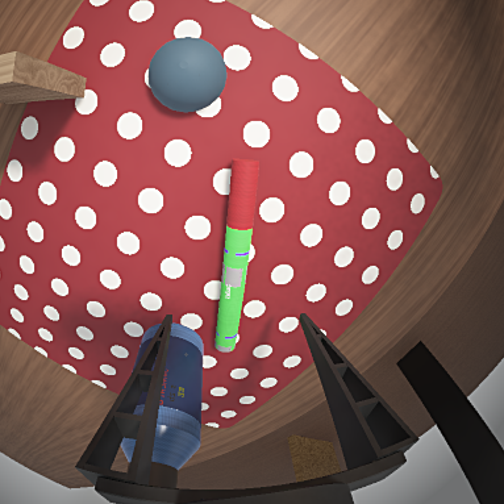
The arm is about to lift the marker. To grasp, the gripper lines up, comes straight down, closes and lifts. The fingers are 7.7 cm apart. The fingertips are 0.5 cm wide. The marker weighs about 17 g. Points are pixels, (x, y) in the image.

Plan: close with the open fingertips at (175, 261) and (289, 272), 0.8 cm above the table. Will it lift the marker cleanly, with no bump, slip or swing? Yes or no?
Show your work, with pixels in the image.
Way in: clear.
The fingers overlap it by 0.8 cm from their tips.
Width at the pads: 1.5 cm
Once gripped, the pads press on it about 5° from head-on.
Weight: about 17 g
Center of mass: (234, 268), 0.0 cm horizontally from the middle of where it's gripped
The pads can hold that.
Answer: Yes
